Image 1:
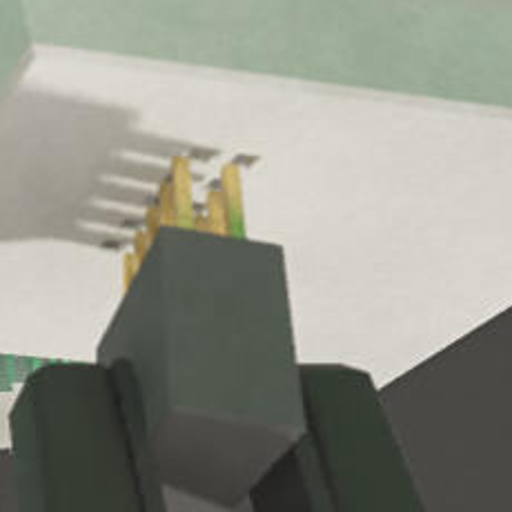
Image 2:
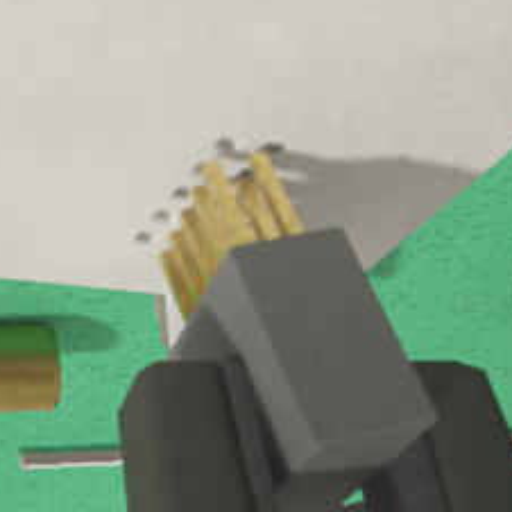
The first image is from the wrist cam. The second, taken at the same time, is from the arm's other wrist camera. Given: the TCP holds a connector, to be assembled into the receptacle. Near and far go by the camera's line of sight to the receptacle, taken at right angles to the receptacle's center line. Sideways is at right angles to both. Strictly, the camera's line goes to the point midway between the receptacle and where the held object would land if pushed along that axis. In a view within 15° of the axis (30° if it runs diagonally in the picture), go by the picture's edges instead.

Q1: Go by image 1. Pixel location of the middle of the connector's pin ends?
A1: [177, 214]

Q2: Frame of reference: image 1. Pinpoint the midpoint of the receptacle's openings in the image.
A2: [174, 206]

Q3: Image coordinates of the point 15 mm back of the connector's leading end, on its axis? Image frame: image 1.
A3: [188, 400]

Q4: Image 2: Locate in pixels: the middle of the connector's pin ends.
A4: [208, 207]

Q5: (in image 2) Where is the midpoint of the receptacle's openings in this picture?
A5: [206, 197]

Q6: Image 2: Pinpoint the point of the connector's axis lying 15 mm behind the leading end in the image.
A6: [293, 401]

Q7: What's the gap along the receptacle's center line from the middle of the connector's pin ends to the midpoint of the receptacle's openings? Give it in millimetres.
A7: 0.8 mm

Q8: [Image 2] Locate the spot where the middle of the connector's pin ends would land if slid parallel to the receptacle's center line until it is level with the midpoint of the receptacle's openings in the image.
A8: [205, 197]

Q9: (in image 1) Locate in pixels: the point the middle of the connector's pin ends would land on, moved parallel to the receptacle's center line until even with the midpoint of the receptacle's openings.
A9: [174, 205]

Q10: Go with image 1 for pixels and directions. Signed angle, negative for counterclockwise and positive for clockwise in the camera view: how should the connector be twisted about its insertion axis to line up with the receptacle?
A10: 12.2°

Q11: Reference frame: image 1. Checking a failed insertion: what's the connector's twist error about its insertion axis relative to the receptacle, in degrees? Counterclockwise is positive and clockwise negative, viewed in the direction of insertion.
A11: 12.2°

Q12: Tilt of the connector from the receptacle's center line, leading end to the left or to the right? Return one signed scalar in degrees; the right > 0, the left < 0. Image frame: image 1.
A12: 9.8

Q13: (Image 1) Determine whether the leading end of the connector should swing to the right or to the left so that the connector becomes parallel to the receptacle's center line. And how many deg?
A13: 9.8° left

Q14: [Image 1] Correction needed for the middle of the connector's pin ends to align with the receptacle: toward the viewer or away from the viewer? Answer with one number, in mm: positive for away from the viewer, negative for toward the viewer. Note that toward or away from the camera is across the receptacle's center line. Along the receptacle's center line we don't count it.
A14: 0.1

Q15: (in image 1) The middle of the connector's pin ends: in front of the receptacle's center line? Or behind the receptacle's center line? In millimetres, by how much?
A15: 0.1 mm in front

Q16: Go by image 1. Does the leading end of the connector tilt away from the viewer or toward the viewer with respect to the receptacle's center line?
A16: away

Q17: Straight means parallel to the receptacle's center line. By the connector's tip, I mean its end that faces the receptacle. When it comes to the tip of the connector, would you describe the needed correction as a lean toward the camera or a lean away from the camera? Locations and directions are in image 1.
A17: Toward

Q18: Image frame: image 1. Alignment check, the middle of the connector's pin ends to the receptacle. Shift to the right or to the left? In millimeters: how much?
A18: 0.1 mm left

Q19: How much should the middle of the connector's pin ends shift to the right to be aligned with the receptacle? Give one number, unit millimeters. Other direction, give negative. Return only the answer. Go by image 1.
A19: -0.1

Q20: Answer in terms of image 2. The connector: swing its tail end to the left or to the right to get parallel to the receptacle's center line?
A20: left

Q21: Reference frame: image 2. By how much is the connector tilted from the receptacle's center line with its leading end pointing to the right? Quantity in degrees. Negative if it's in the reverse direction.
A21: -10.1
